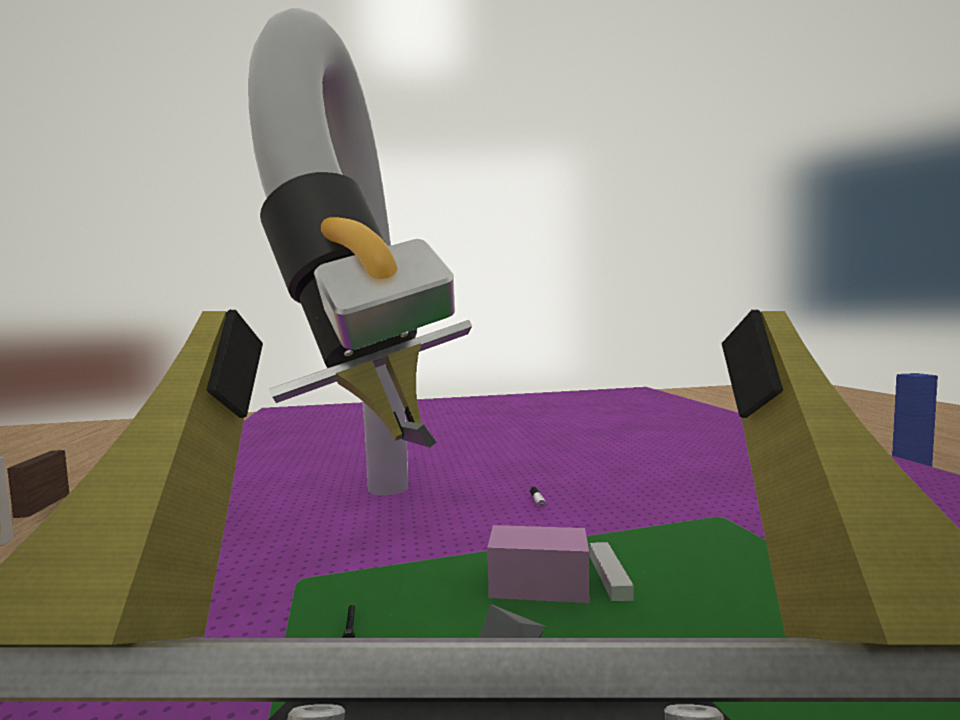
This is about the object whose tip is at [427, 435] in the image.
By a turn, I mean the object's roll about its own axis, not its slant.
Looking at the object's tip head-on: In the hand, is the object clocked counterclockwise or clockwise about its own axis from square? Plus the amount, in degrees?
counterclockwise, 15.8°

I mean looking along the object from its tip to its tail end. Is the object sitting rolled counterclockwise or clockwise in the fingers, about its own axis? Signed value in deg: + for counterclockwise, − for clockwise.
15.8

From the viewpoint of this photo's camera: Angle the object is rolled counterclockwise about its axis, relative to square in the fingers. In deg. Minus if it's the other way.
15.8

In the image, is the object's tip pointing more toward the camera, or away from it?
toward
